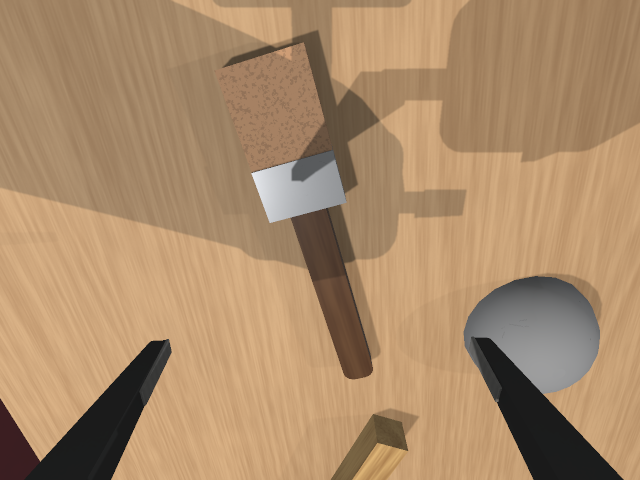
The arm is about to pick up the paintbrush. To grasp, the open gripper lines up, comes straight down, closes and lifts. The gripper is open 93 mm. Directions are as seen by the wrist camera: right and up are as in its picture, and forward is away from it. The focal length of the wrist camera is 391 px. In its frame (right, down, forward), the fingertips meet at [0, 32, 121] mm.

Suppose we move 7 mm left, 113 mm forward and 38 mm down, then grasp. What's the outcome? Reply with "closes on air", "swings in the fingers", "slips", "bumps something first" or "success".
success
